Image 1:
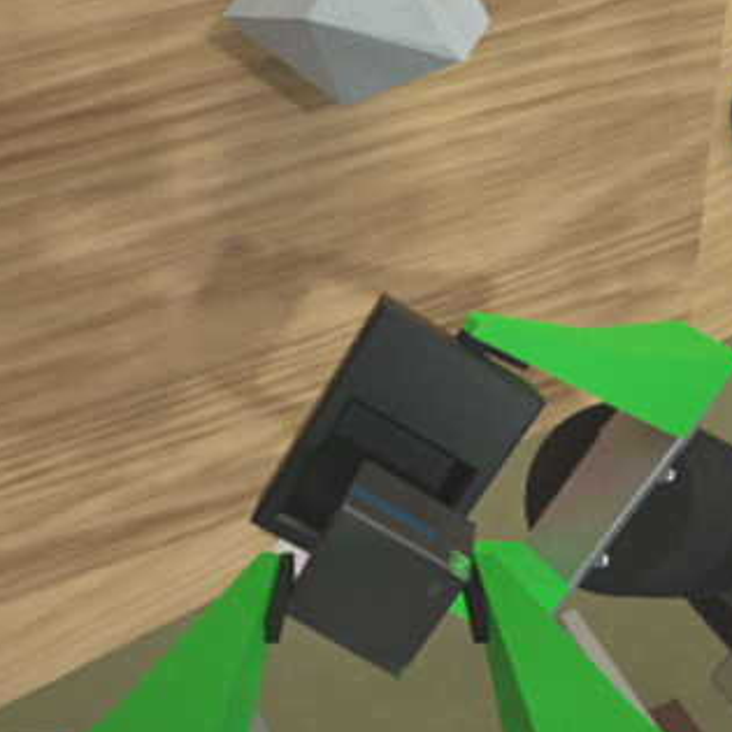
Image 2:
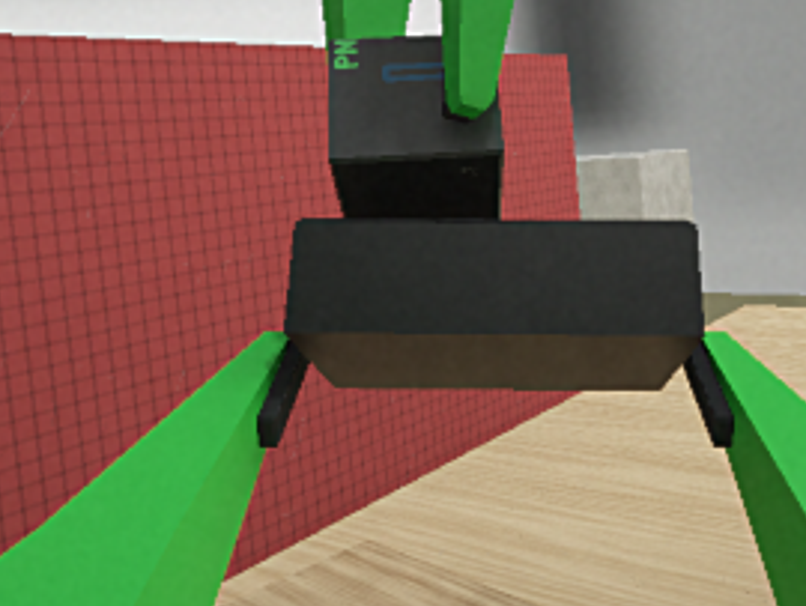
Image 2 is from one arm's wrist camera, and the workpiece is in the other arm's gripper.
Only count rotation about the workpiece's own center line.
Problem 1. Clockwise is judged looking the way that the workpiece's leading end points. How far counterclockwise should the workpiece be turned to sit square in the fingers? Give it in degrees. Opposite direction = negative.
29
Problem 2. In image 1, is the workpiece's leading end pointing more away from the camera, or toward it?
away
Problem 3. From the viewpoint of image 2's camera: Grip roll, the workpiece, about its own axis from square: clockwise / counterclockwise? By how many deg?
counterclockwise, 29°
